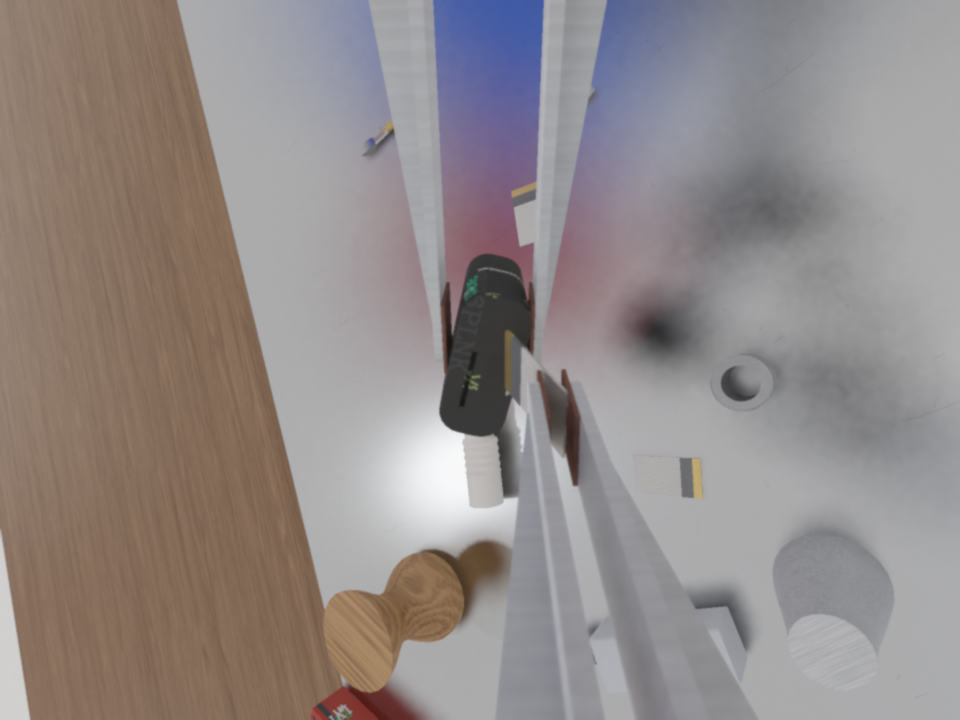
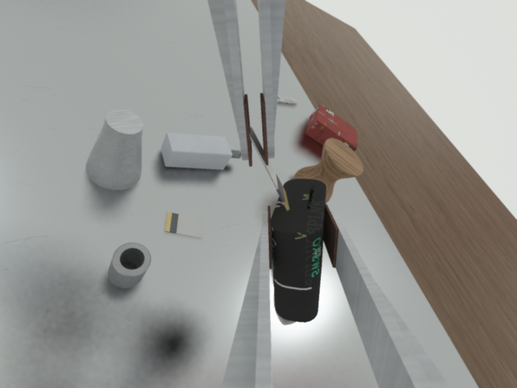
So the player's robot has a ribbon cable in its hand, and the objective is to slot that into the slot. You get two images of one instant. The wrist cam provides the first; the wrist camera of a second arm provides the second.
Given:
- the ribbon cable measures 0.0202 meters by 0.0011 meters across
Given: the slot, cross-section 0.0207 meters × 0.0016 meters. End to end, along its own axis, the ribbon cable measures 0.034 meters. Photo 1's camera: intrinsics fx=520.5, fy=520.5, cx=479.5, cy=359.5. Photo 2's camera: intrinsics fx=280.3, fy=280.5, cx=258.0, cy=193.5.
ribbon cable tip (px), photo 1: (506, 360)
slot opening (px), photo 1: (467, 381)
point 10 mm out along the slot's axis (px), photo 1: (466, 396)
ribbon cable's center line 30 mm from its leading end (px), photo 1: (557, 417)
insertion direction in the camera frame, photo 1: [0.02, -0.41, 0.91]
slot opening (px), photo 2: (310, 196)
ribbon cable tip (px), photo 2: (286, 200)
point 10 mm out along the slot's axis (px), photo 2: (311, 177)
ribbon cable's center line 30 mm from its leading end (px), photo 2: (254, 139)
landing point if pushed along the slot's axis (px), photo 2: (286, 208)
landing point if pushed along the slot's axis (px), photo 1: (506, 354)
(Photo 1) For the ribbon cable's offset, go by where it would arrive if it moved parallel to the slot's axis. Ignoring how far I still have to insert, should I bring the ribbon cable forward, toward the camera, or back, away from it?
I should bring it back.
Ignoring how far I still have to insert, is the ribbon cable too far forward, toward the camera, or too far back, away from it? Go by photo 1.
It's too far forward.
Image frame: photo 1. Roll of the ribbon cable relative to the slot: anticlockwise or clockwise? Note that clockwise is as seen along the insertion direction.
anticlockwise
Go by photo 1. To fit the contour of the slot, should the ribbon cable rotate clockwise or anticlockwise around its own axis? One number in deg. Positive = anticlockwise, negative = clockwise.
-15.7
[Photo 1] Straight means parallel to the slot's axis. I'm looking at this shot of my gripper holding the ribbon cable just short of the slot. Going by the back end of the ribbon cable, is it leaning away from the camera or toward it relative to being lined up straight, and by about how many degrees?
Away from the camera, 7.5°
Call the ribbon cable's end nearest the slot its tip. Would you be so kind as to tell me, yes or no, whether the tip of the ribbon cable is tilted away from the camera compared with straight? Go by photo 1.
No
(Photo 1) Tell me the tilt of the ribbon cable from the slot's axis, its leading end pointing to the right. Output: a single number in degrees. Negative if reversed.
-23.7
